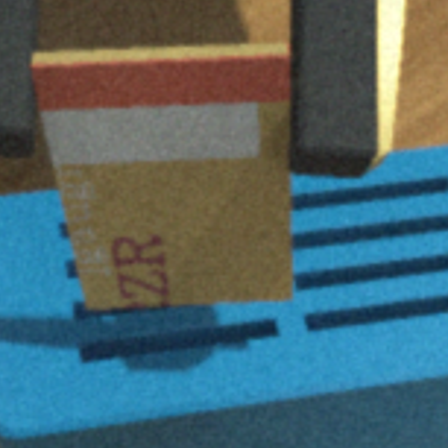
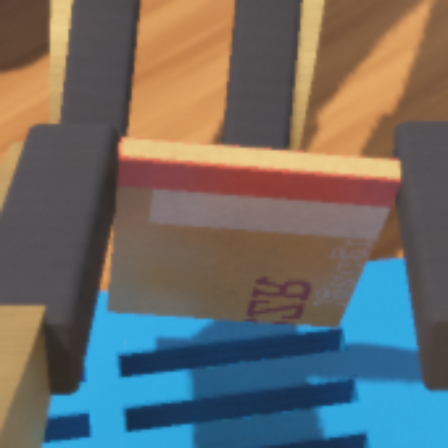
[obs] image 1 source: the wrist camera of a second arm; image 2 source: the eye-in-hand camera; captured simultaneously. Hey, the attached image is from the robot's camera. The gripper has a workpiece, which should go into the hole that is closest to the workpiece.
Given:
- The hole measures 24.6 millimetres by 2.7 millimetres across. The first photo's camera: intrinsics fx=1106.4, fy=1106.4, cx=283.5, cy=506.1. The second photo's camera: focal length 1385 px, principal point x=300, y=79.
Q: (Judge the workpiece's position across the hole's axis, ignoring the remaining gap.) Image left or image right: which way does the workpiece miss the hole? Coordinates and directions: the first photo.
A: Image right
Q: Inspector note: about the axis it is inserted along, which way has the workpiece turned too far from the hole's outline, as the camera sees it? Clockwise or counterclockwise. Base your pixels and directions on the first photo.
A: clockwise
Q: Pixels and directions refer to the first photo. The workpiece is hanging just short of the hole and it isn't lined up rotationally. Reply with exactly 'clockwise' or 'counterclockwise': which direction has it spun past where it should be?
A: clockwise
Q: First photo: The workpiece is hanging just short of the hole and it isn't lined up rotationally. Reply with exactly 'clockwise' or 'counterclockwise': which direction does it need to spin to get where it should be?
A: counterclockwise
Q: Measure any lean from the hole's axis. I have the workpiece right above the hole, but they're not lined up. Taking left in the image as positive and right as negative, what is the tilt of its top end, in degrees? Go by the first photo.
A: 4°
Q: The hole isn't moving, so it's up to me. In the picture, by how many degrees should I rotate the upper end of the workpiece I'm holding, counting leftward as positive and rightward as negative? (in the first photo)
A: -4°
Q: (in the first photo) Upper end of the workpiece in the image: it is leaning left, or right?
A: left
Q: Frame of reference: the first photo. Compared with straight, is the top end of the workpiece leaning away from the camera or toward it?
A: Away
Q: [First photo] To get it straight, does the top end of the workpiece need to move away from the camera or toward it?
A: Toward
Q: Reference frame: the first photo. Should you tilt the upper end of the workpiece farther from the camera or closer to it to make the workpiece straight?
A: closer
